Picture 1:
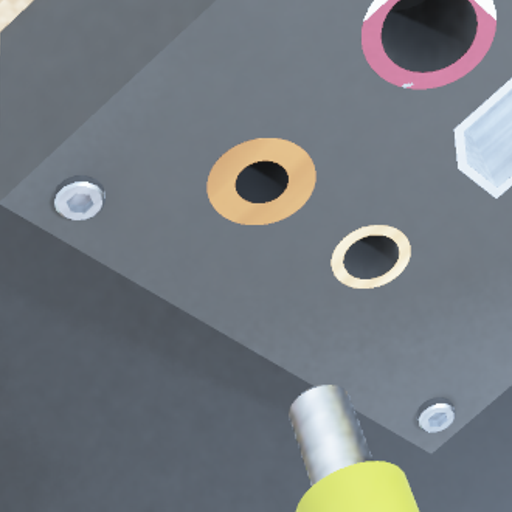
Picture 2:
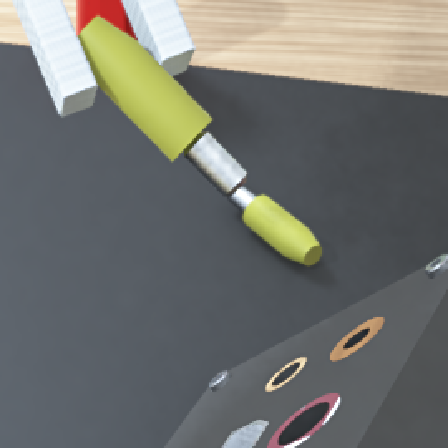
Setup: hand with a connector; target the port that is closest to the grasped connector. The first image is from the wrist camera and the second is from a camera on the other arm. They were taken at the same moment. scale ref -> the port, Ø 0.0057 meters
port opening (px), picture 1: [262, 182]
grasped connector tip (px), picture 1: [316, 399]
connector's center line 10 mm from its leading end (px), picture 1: [348, 489]
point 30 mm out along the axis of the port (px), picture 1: [310, 373]
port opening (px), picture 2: [356, 338]
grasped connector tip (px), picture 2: [238, 188]
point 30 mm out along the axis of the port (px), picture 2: [251, 203]
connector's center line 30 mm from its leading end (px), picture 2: [110, 55]
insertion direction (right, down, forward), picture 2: [0.63, 0.72, 0.28]
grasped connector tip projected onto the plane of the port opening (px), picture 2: [356, 338]
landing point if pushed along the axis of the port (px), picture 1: [262, 182]

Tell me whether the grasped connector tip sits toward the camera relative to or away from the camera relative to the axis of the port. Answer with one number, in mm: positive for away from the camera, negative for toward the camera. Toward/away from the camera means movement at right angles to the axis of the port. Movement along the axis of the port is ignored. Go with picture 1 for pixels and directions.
0.0

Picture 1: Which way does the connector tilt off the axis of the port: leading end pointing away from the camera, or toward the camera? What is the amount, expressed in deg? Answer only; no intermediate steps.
toward, 7 deg

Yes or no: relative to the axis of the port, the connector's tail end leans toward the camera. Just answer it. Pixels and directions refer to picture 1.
no

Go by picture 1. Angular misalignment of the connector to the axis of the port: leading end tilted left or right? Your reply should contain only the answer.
left

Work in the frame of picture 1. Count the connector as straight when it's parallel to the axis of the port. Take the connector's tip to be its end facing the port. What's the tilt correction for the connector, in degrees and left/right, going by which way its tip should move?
4° right
